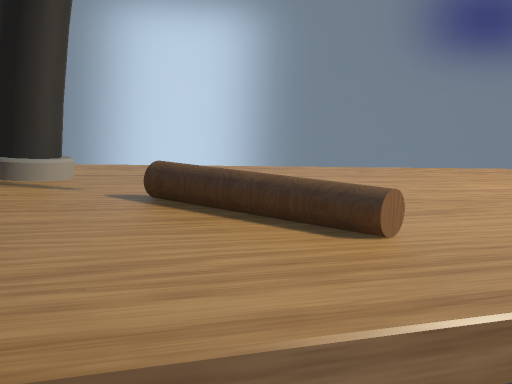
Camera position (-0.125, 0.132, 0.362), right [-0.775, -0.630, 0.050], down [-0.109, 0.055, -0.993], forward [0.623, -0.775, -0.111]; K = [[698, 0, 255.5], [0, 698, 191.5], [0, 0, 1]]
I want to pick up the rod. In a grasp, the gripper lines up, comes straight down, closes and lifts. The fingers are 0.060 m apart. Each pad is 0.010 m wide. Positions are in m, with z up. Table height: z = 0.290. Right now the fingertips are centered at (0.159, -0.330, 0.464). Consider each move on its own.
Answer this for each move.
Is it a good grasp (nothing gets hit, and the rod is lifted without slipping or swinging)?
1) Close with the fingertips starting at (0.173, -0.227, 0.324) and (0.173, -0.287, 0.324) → No.
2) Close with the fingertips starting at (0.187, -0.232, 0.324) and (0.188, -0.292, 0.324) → No.
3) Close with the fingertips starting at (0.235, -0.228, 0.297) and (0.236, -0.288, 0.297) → Yes.
